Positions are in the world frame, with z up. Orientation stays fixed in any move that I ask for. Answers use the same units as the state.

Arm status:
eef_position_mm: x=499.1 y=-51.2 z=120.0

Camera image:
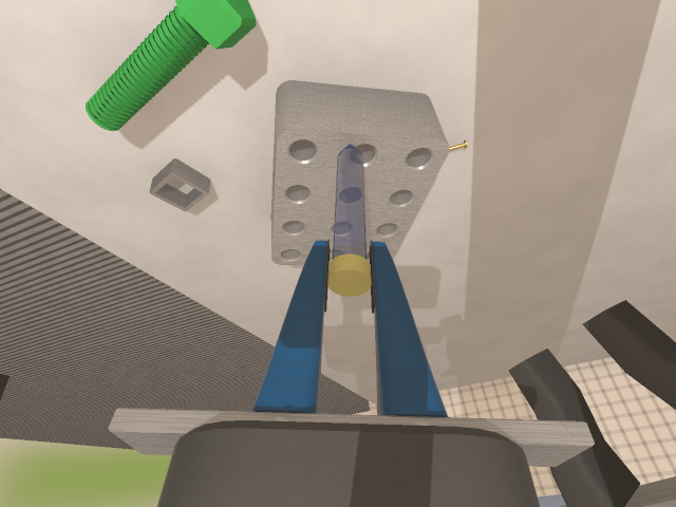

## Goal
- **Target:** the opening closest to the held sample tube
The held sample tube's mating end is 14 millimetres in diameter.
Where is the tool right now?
x=499.1 y=-51.2 z=120.0
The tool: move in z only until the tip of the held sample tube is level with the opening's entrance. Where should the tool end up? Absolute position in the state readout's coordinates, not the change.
x=499.1 y=-51.2 z=119.5
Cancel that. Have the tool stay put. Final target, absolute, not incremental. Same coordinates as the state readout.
x=499.1 y=-51.2 z=120.0
